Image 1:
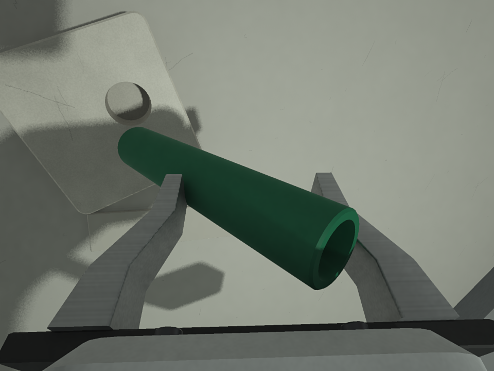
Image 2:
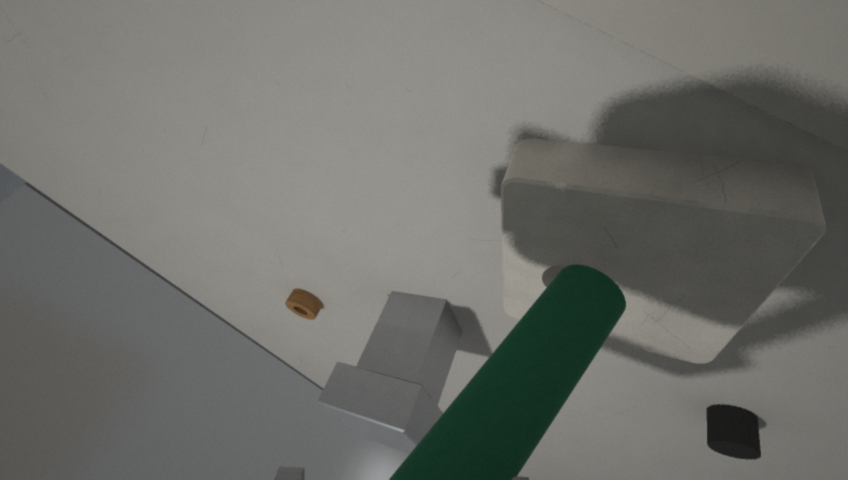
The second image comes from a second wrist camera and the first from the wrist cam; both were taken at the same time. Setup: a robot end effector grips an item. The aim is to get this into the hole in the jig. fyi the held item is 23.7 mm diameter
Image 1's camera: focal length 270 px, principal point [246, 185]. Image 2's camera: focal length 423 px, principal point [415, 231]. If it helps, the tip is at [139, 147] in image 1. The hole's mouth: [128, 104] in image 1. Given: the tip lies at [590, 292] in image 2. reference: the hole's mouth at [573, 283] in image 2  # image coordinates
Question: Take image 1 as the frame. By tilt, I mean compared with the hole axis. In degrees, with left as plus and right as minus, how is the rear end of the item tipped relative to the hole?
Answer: -21°

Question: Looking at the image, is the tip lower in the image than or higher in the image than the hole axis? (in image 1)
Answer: lower

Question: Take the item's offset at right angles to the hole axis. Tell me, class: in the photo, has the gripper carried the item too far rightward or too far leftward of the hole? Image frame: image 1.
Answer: It has carried it too far rightward.

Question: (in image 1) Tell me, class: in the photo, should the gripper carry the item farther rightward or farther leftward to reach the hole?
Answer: It should carry it farther leftward.
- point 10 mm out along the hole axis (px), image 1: [128, 106]
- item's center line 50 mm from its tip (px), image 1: [184, 171]
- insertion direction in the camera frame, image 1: [-0.37, -0.38, 0.85]
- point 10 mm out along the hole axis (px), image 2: [570, 304]
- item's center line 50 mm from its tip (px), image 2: [507, 404]
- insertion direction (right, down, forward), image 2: [0.36, -0.75, 0.55]
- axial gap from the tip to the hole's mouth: 17 mm
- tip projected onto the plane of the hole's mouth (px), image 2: [596, 254]
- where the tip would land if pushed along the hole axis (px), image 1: [138, 140]
